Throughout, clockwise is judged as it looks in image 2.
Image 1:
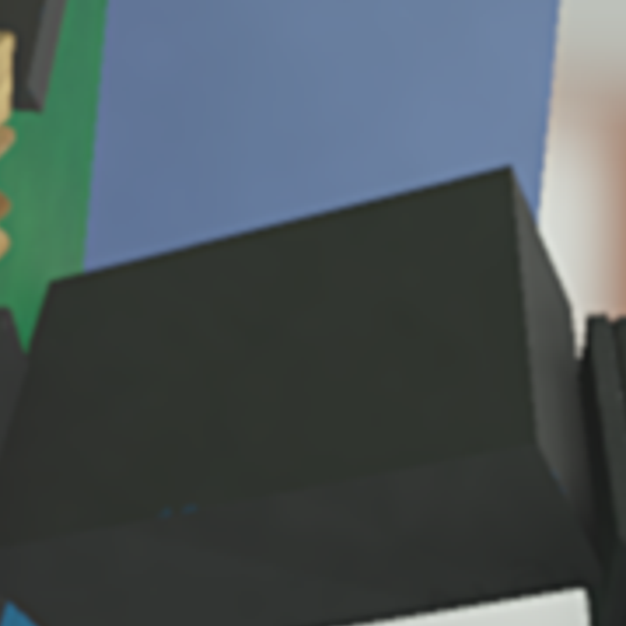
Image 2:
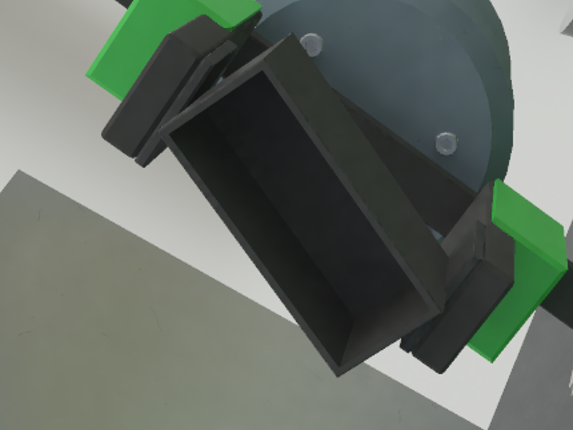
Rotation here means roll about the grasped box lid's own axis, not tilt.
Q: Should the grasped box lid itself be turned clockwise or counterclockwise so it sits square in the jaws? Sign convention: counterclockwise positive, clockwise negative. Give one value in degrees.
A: 20
